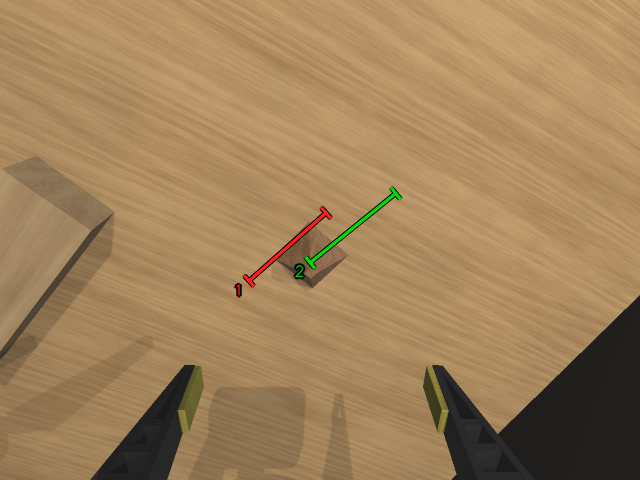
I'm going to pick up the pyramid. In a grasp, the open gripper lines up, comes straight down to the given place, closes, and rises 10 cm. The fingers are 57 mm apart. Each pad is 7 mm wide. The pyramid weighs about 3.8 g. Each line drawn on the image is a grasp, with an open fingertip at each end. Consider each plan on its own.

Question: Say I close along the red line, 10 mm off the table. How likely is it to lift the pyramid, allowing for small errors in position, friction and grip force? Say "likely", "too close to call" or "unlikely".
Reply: unlikely

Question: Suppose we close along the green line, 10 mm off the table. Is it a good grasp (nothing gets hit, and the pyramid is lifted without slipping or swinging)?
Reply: No.
